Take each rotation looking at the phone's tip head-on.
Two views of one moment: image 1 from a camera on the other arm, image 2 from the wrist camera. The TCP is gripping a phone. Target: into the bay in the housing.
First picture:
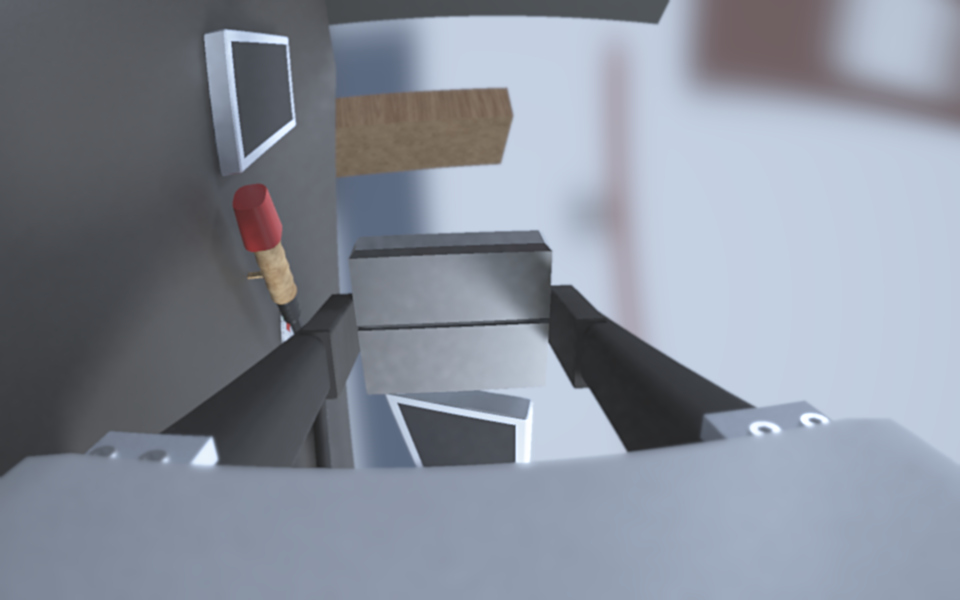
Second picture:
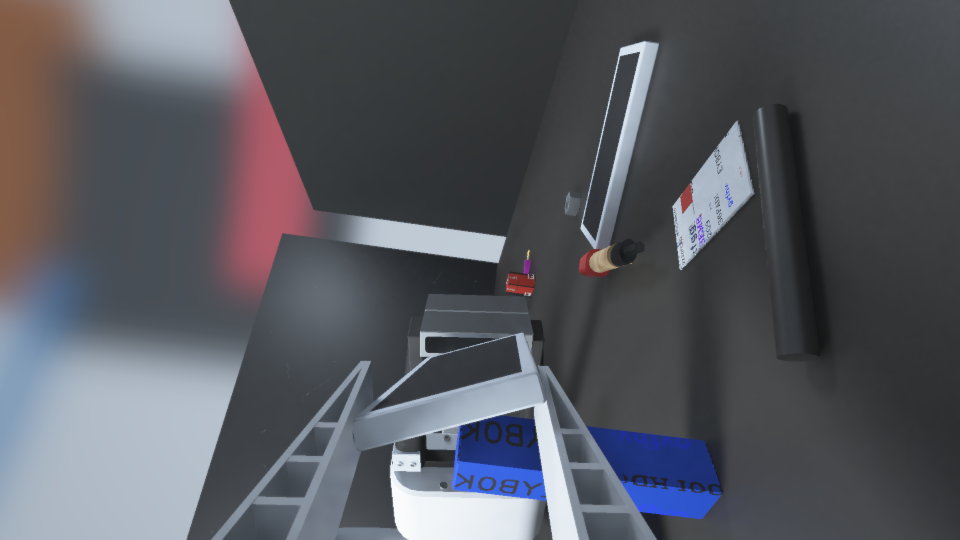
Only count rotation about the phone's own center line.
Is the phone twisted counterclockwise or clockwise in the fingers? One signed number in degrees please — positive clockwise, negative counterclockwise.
17
